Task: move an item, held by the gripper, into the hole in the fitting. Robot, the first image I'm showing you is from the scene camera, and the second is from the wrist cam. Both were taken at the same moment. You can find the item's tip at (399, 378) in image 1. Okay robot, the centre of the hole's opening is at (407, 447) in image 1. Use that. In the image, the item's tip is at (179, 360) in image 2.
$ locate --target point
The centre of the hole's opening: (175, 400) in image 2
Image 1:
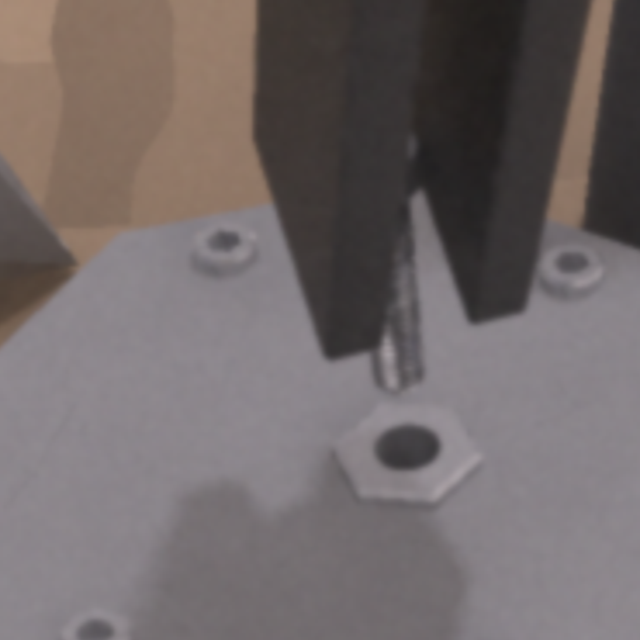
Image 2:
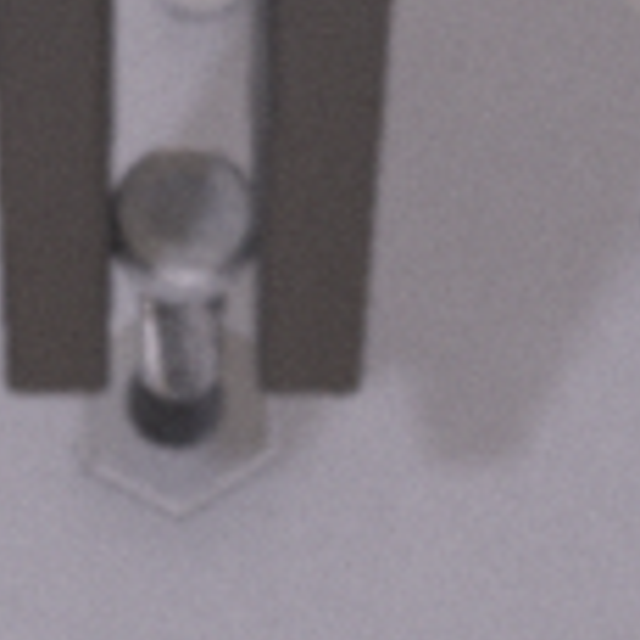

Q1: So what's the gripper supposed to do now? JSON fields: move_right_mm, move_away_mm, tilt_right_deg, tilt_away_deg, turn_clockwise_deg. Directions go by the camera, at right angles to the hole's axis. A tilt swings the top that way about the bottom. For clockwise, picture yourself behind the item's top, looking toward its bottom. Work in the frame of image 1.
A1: {"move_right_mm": 0.1, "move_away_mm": 0.0, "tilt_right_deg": 0, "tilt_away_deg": 0, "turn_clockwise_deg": 0}
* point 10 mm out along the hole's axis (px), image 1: (398, 349)
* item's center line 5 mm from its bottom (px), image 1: (394, 328)
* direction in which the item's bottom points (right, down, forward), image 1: [0.06, 0.73, 0.68]
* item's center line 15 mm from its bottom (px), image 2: (182, 263)
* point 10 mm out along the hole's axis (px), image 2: (177, 343)
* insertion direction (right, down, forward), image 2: [0.01, 0.31, 0.95]
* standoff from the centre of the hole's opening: 7.1 mm
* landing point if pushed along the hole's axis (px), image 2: (178, 400)
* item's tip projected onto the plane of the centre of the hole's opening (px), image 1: (405, 448)
